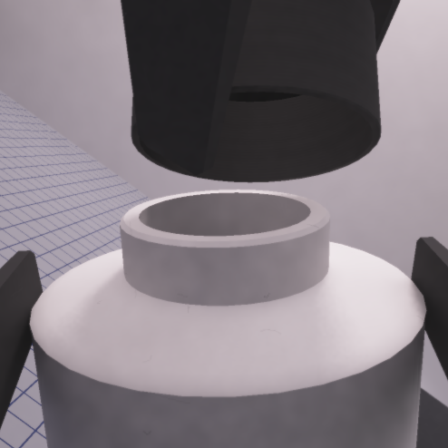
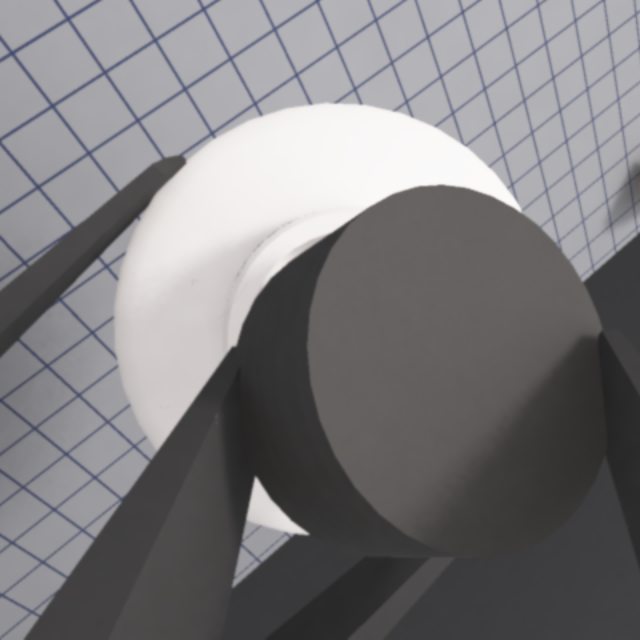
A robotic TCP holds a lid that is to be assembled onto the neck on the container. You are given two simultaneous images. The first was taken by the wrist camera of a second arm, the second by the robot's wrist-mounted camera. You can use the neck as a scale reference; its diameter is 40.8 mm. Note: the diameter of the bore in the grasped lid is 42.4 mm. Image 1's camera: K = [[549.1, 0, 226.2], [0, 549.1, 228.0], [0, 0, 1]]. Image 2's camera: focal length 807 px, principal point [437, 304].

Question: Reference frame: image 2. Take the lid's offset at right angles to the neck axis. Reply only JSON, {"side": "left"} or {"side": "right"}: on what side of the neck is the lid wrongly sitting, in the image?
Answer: {"side": "right"}

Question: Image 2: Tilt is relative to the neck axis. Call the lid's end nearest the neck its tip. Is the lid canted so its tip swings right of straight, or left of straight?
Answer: Left

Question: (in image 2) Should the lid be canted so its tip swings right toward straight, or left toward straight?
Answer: Right

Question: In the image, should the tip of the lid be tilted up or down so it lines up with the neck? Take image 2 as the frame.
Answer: up

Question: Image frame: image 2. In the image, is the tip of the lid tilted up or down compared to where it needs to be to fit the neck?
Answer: down

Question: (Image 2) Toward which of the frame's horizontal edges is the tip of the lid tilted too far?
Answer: Toward the bottom edge

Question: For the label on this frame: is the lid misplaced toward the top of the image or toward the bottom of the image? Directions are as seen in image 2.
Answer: Bottom

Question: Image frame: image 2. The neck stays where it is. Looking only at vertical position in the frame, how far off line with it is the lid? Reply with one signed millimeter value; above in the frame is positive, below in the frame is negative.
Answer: -6.2 mm

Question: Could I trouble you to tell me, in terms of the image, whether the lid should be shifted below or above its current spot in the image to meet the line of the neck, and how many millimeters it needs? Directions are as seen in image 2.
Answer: Above, 6.2 mm
